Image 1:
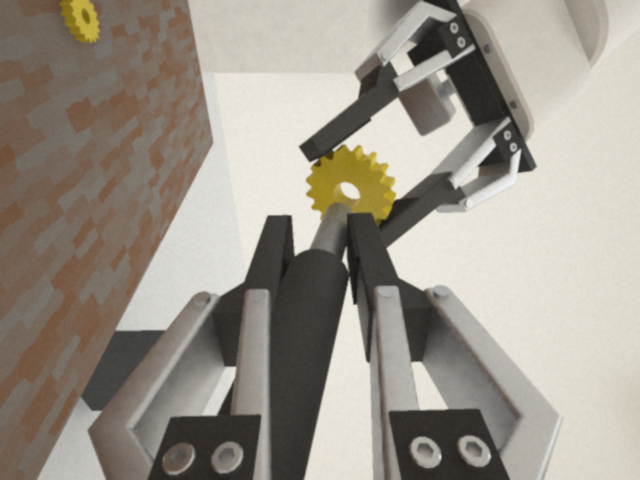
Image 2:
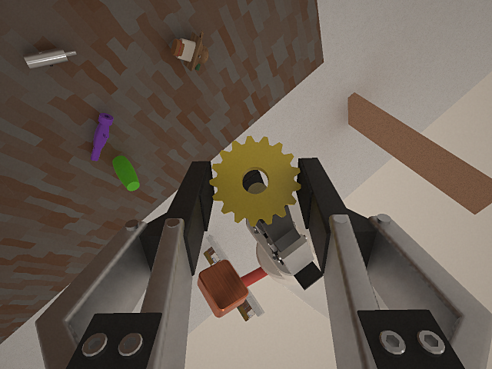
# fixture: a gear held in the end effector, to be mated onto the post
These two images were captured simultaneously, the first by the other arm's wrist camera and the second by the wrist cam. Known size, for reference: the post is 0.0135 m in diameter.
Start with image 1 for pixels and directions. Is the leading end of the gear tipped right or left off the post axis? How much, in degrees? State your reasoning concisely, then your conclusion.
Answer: Leading end at [346, 195]
10 mm back along its center line: [352, 187]
If it were straight, that would be at [349, 187]
The difference has a component of 3.1 px right
At about 1.85 px/mm, that's 3.1 / 1.85 = 1.7 mm
Its rear end leans asin(1.7 / 10) = 10° that way, so its leading end points left
=> 10° left
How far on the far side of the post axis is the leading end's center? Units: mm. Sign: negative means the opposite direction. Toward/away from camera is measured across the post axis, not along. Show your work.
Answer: Image 1: leading end at [346, 195], post at [339, 215]
Image 2: leading end at [255, 182], post at [258, 192]
Let g be the gap along the axis, d the offset away from image 1's camera, and s the offset to the right in image 1
s ≈ 0.0 mm
In image 1 it looks 11.1 mm out along the axis: 0.47 g - 0.88 d = 11.1
In image 2 it looks 5.9 mm out along the axis: 0.26 g + 0.62 d - 0.74 s = 5.9
Solving: g = 23.2 mm, d = -0.2 mm
=> -0.2
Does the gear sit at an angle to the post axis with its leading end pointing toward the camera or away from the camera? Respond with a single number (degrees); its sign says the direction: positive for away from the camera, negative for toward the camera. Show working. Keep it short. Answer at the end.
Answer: Leading end at [346, 195]
10 mm back along its center line: [352, 187]
If it were straight, that would be at [349, 187]
The difference has a component of 1.9 px toward the camera
At about 1.73 px/mm, that's 1.9 / 1.73 = 1.1 mm
Its rear end leans asin(1.1 / 10) = 6° that way, so its leading end points away from the camera
=> 6
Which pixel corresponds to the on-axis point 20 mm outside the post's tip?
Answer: [345, 198]
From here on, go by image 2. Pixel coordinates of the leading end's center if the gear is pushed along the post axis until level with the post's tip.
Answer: [257, 193]
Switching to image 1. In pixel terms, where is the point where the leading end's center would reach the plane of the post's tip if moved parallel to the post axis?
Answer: [339, 215]
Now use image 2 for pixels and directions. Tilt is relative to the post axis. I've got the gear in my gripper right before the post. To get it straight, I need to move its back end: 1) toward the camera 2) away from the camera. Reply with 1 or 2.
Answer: 2
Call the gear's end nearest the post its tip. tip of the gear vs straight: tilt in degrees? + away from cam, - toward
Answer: +12°
